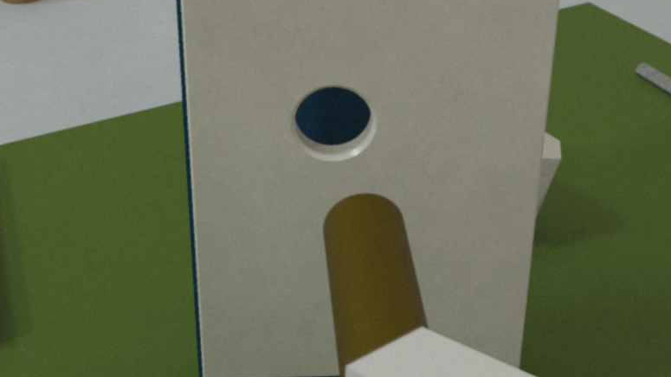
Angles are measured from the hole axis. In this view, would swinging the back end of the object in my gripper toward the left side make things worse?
No

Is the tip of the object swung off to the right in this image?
No.

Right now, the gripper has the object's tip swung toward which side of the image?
Left

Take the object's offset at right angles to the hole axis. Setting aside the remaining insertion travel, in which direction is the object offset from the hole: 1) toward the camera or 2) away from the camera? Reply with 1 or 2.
1

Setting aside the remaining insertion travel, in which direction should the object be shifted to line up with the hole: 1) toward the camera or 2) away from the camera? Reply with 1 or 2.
2

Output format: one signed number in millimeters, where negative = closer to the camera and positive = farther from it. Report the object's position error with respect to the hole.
-1

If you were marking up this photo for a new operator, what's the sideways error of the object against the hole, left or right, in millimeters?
Right, 3 mm

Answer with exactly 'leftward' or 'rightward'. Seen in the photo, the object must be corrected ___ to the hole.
leftward

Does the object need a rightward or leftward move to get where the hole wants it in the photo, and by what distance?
Leftward, 3 mm
